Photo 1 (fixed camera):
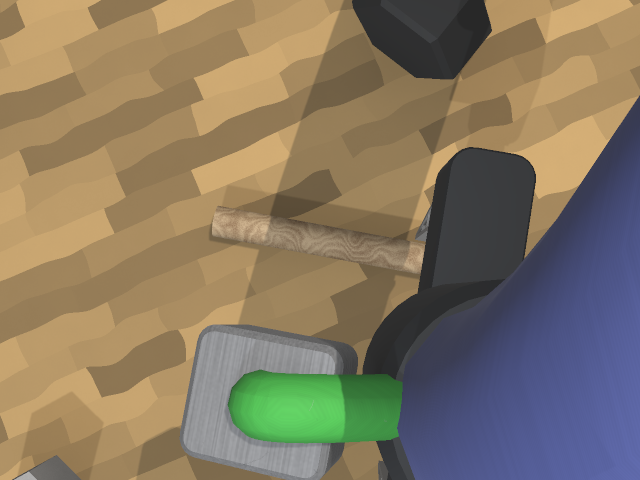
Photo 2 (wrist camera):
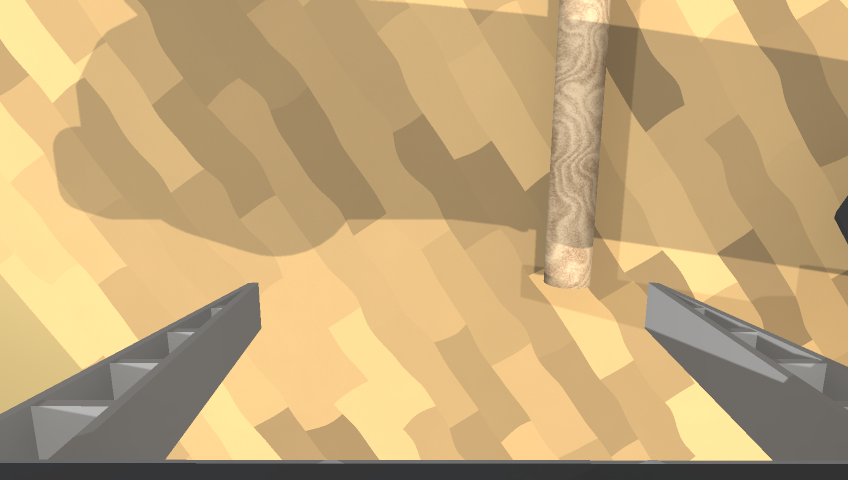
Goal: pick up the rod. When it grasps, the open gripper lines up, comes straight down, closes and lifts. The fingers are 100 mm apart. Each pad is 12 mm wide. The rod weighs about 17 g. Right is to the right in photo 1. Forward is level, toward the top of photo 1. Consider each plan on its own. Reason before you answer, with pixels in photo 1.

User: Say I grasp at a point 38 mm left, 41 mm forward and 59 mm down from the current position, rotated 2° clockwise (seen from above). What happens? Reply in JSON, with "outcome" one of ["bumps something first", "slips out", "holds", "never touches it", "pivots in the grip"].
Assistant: Open fingertips: (306, 357) and (345, 176)
Their height above the table: 20 mm
Way in: clear.
Between the pads: nothing. They close 3 mm short of it.
Answer: {"outcome": "never touches it"}

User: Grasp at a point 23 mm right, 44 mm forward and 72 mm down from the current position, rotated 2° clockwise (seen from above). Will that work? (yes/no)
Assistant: Open fingertips: (416, 348) and (452, 174)
Their height above the table: 7 mm
Way in: clear.
The fingers overlap it by 10 mm from their tips.
Width at the pads: 16 mm
Once gripped, the pads press on it head-on.
Weight: about 17 g
Center of mass: (324, 241), 60 mm horizontally from the middle of where it's gripped
The pads can hold that.
Answer: yes
